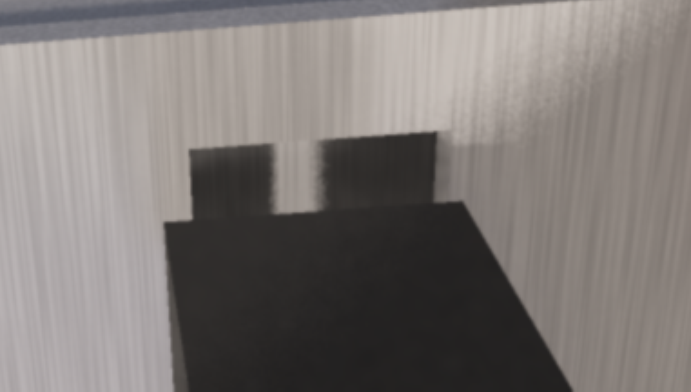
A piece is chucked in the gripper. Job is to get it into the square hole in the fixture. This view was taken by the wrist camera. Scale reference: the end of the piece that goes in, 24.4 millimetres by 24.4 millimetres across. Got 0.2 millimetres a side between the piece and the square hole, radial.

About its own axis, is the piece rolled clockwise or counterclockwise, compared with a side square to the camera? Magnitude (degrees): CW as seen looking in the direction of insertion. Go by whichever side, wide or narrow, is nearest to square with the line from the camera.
Clockwise, 14 deg
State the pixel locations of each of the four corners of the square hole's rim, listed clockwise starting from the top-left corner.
[188, 149], [451, 129], [439, 338], [198, 355]
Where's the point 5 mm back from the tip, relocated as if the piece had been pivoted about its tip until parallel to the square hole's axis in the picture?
[325, 373]
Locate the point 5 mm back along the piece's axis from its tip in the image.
[325, 372]
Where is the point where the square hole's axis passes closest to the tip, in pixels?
[357, 354]
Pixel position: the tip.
[312, 331]
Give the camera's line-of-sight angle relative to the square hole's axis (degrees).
39 deg
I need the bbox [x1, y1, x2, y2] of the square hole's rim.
[188, 129, 451, 355]
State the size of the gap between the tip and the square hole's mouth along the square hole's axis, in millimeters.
15.1 mm
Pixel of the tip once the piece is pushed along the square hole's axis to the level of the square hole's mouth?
[279, 225]
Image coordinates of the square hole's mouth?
[319, 247]
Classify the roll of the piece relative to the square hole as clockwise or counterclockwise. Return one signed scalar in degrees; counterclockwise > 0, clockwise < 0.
0
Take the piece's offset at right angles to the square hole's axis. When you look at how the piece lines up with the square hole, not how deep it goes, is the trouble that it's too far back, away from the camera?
No
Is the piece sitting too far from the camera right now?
No
